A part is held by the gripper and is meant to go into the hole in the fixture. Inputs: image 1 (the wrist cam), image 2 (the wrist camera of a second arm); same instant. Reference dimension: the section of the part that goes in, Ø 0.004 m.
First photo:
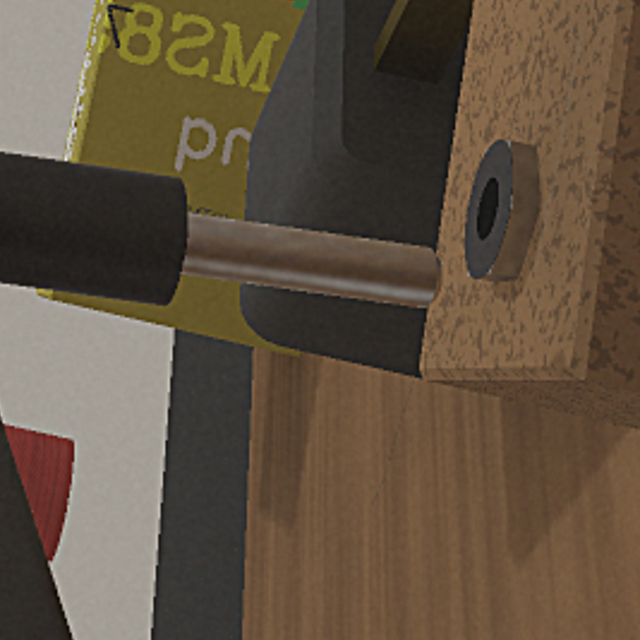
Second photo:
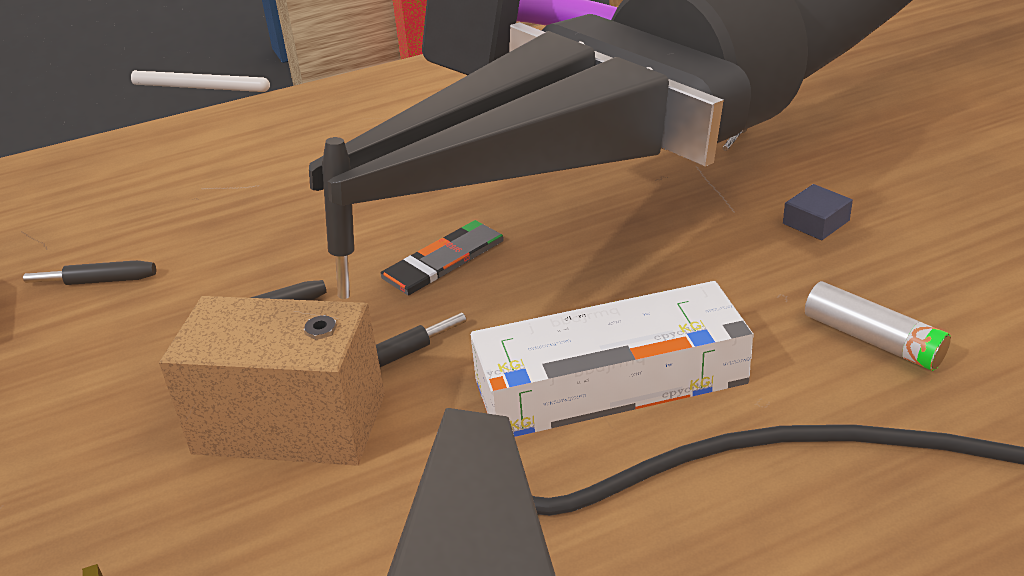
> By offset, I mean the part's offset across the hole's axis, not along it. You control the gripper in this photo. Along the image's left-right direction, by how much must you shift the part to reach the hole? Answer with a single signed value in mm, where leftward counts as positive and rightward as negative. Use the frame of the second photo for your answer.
+9.5 mm
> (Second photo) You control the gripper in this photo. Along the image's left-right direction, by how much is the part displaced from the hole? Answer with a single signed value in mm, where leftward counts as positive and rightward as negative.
-9.5 mm
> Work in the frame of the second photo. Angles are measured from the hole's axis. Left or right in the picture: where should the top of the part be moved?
Left
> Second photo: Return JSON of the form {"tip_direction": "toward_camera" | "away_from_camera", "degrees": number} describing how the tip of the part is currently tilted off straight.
{"tip_direction": "toward_camera", "degrees": 2.5}
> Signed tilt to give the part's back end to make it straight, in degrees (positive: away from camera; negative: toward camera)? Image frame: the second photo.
-2.5°
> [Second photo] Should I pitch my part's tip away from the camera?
Yes.
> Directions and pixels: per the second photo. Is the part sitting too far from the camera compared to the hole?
Yes
